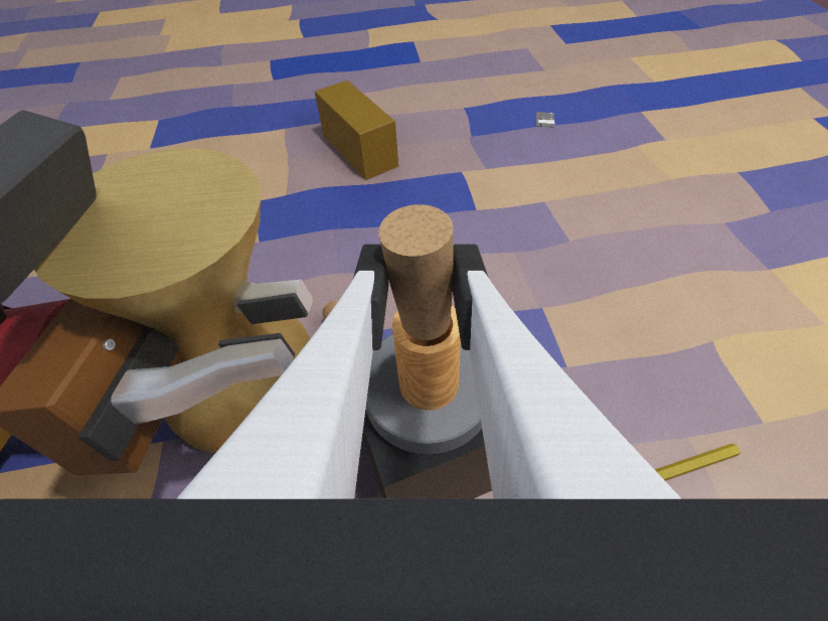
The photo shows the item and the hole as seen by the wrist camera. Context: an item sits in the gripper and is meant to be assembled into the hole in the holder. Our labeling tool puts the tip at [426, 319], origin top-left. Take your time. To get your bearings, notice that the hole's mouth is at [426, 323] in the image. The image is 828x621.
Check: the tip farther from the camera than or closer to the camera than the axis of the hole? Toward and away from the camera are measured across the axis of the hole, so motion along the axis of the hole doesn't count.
closer
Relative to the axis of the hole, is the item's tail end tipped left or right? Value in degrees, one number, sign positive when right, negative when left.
-3
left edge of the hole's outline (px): [400, 324]
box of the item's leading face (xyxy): [401, 300, 450, 340]
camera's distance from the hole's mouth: 20.1 cm
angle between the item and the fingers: 64°
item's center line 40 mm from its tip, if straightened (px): [422, 237]
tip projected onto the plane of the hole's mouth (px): [427, 349]
